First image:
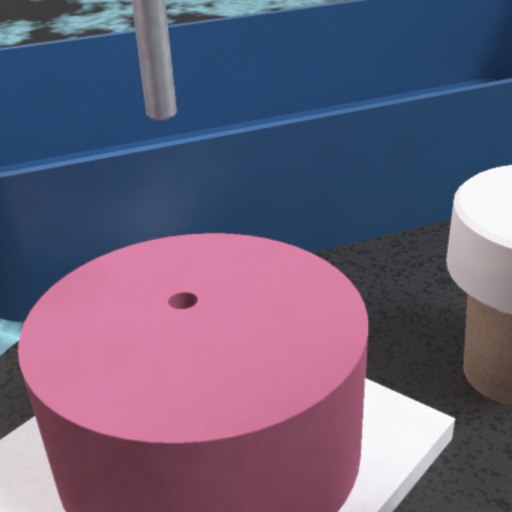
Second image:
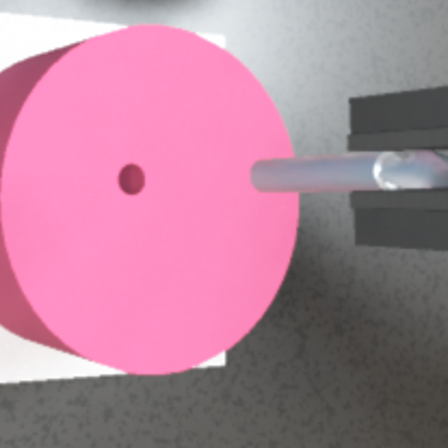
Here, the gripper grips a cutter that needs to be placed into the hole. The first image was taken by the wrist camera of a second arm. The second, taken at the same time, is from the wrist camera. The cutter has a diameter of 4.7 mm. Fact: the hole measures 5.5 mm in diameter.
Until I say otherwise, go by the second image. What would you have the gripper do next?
It's lined up and straight, so push it straight in.
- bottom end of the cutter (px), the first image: (161, 115)
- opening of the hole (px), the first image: (183, 300)
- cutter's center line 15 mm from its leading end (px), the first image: (149, 14)
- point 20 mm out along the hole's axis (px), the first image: (170, 202)
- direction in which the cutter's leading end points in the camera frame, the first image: [0.01, 0.79, 0.61]
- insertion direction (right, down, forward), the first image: [0.01, 0.79, 0.62]
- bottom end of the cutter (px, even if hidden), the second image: (261, 175)
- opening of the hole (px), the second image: (131, 179)
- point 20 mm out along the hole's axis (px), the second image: (197, 177)
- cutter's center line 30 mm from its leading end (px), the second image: (429, 169)
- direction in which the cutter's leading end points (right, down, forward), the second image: [-0.44, 0.06, 0.90]
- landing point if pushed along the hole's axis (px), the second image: (133, 179)
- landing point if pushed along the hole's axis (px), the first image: (184, 301)
